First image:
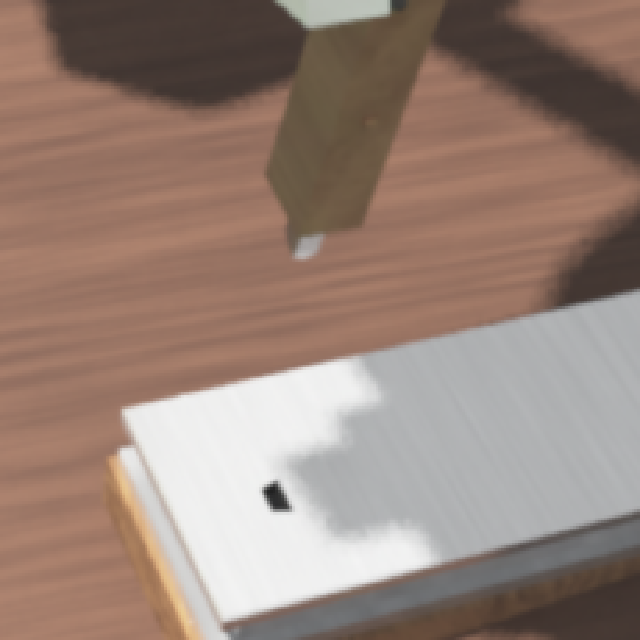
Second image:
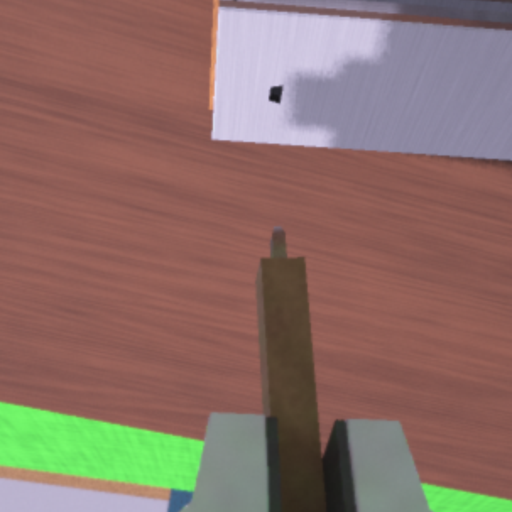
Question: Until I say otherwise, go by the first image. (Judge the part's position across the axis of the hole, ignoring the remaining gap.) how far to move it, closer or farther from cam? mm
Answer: closer, 3.7 mm
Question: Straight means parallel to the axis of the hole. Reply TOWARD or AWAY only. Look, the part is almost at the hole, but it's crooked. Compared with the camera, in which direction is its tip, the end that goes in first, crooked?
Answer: AWAY
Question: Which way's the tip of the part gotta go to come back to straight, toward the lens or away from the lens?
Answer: Toward
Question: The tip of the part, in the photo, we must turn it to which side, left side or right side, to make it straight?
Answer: right
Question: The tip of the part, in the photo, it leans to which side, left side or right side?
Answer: left
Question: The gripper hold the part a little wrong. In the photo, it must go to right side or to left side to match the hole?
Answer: Right side
